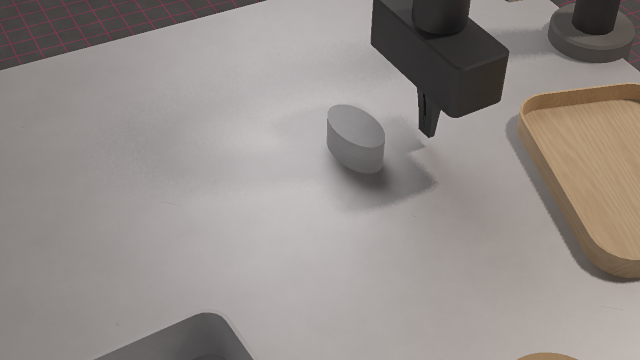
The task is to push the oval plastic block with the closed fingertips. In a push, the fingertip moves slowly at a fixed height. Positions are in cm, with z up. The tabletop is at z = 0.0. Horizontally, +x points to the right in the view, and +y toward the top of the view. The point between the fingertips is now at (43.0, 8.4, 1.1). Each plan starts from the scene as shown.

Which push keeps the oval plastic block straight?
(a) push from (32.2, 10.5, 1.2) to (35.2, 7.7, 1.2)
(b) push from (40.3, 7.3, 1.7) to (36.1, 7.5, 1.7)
(a)
